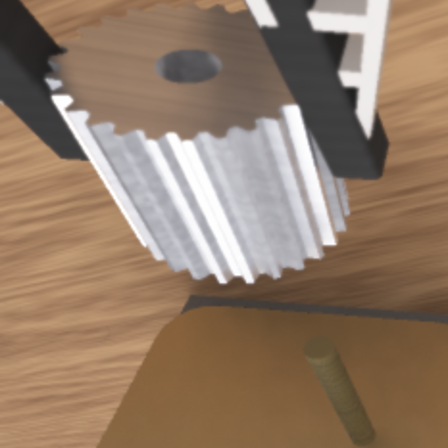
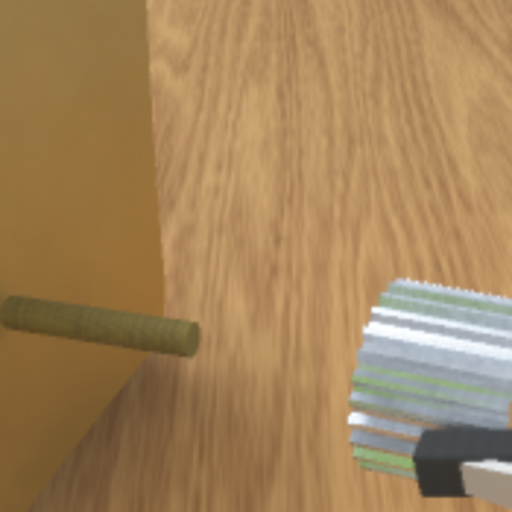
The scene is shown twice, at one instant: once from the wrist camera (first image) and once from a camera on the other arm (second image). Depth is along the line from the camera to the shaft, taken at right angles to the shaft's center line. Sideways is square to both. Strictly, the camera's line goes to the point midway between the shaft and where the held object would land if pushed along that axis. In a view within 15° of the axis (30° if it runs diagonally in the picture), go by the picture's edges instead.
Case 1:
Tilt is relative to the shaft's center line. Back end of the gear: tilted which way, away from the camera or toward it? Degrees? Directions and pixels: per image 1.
Toward the camera, 3°
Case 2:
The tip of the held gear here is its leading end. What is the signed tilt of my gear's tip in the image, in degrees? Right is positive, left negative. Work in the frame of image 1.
-4°
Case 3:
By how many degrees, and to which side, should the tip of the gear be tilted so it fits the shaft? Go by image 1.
4° to the right
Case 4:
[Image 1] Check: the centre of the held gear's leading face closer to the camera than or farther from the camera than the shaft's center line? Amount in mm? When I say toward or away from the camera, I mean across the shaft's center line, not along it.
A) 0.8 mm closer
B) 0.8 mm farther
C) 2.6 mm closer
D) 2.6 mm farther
D
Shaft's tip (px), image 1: (318, 347)
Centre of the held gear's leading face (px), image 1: (248, 211)
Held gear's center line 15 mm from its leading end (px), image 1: (209, 116)
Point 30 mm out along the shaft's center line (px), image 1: (252, 214)
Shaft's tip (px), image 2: (193, 340)
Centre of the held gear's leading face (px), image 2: (384, 374)
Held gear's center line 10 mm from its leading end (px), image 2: (451, 387)
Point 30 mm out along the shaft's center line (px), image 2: (390, 370)
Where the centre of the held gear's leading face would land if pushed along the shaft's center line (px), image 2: (198, 345)
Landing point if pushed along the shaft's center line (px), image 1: (312, 338)
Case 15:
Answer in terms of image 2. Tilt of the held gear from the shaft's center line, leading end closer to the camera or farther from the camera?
Farther
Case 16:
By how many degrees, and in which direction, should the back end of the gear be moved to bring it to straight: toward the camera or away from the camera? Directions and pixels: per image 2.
4°, away from the camera
